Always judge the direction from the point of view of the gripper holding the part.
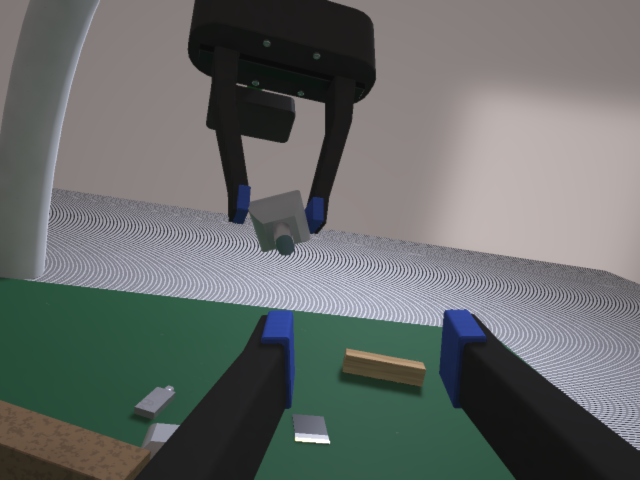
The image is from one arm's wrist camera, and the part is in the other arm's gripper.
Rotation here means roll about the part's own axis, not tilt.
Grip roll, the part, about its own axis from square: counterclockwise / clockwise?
clockwise
